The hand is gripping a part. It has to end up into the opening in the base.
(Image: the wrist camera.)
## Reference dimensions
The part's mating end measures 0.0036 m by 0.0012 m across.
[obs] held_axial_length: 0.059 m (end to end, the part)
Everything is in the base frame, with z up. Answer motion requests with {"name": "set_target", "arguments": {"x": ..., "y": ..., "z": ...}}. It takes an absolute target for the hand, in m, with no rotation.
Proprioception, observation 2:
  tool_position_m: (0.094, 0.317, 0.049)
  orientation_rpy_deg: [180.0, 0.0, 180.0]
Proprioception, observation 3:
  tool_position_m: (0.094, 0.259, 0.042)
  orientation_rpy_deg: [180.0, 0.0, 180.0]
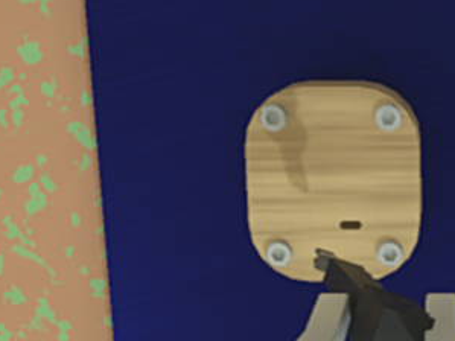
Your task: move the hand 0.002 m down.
{"name": "set_target", "arguments": {"x": 0.094, "y": 0.259, "z": 0.040}}
